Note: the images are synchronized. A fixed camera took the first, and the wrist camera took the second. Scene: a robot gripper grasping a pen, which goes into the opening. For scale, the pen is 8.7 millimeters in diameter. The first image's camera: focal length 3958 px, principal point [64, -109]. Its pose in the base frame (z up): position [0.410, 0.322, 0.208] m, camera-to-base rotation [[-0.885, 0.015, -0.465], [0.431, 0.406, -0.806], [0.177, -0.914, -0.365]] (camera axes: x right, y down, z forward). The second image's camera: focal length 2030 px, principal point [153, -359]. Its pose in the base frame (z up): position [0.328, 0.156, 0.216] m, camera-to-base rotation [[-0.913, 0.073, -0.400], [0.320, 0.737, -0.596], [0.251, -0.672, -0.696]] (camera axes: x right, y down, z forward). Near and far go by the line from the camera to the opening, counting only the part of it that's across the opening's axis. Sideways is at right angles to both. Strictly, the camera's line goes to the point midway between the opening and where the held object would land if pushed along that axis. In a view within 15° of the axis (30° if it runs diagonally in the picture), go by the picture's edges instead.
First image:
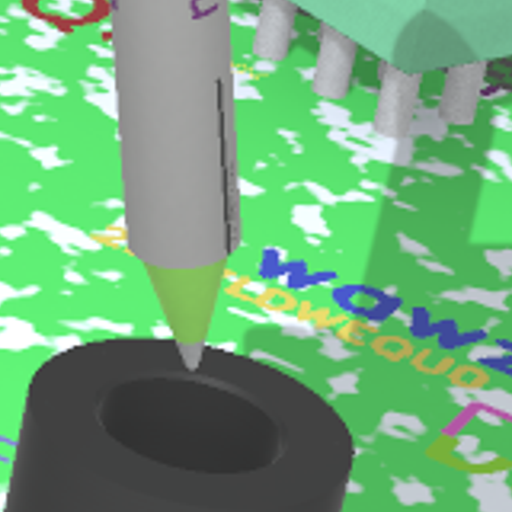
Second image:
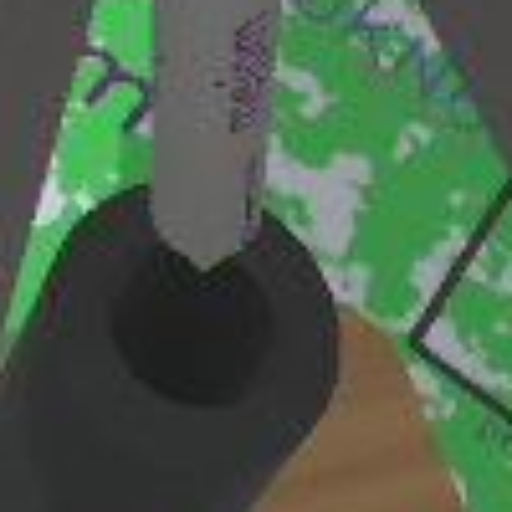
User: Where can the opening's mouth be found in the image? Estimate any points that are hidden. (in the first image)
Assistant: [191, 420]

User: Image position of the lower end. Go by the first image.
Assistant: [192, 366]

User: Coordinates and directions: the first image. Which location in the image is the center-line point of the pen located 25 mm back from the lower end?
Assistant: [174, 86]

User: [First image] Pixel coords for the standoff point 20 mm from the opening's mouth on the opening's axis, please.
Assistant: [241, 188]

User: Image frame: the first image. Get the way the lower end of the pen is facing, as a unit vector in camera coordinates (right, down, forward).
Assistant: [0.07, 0.88, 0.46]

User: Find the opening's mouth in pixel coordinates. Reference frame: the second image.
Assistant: [195, 319]

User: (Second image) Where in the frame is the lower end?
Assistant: [204, 266]

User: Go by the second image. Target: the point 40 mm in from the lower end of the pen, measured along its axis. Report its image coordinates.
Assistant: [214, 28]

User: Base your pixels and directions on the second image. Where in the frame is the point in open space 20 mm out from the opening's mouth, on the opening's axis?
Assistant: [265, 203]

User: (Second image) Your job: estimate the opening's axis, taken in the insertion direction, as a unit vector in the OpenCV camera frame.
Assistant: [-0.25, 0.67, 0.70]

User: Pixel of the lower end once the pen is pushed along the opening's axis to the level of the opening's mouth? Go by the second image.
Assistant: [194, 282]

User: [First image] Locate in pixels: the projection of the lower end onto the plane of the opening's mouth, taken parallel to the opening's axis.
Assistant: [185, 399]

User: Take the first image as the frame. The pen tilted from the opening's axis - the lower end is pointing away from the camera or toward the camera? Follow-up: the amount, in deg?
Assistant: away, 7.8°

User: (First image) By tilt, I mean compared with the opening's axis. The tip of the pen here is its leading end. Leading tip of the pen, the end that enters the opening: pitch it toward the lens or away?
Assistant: Toward the lens

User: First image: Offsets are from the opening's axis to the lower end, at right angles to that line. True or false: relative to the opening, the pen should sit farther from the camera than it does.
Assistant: False

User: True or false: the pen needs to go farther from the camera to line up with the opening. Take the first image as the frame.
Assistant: False

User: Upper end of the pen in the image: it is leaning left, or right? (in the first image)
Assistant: left

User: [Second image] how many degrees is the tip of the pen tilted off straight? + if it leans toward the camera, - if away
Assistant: -10.9°

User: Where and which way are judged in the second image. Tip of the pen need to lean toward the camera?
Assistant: Yes
